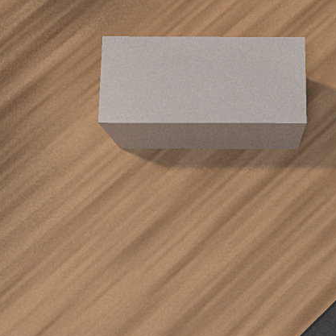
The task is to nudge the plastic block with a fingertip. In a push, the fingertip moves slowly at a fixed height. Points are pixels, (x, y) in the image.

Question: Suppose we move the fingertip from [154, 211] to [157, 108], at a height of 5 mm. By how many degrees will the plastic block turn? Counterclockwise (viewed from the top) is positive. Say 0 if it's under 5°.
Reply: -40
